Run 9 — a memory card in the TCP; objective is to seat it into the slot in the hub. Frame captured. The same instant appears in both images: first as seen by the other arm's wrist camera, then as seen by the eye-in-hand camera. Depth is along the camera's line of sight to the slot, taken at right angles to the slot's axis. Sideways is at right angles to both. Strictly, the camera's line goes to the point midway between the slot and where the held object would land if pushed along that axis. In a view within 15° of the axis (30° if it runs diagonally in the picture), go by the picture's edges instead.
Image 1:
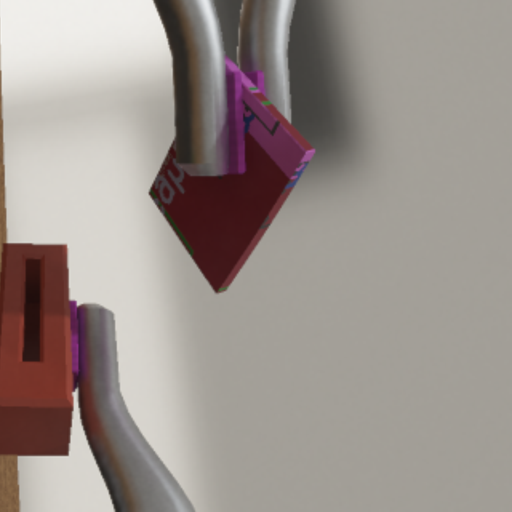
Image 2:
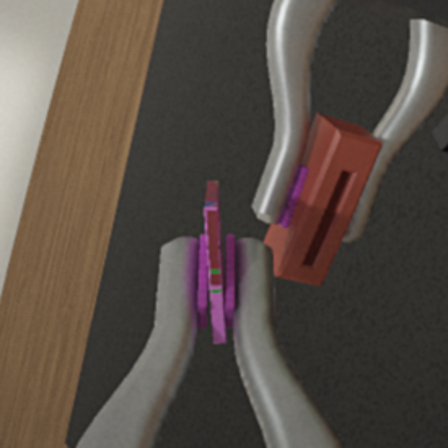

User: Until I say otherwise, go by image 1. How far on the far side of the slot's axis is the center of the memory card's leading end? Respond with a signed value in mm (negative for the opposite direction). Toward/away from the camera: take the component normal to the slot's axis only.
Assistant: 11.0
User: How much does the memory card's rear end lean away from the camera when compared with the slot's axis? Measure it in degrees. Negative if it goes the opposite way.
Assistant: -6.0
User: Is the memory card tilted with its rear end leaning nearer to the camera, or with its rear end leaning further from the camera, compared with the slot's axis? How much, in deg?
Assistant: 6.0 degrees nearer
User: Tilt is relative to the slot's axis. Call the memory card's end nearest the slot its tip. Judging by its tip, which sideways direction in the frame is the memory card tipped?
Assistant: Left
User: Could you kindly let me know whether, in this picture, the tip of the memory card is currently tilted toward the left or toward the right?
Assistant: The tip is tilted toward the left.
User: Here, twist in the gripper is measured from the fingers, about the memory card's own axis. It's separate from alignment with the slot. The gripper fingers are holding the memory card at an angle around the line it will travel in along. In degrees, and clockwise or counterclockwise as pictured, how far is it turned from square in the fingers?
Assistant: 4.5 degrees, counterclockwise
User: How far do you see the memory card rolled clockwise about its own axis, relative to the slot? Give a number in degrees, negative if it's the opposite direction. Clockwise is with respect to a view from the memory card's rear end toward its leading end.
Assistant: -23.5
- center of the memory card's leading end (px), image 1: (184, 241)
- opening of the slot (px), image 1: (32, 304)
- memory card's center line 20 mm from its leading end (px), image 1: (231, 157)
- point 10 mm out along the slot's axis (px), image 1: (33, 262)
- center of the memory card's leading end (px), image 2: (216, 235)
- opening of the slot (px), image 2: (328, 220)
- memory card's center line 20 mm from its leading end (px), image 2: (215, 260)
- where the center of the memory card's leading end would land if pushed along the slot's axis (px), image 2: (210, 221)
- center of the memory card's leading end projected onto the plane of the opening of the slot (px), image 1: (179, 272)
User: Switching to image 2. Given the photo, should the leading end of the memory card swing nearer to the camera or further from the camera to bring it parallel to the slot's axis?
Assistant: nearer
